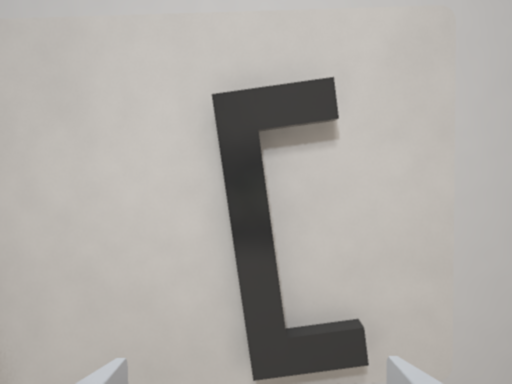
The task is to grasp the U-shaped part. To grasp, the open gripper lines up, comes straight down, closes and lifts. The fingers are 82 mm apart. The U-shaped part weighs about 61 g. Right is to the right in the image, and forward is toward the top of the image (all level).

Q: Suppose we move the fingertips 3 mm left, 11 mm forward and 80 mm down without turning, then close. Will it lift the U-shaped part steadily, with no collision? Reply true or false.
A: false

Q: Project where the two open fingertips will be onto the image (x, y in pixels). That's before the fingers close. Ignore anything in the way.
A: (171, 275) and (329, 274)

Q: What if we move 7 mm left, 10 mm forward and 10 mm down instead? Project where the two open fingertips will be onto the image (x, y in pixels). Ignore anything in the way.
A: (116, 337) and (356, 336)
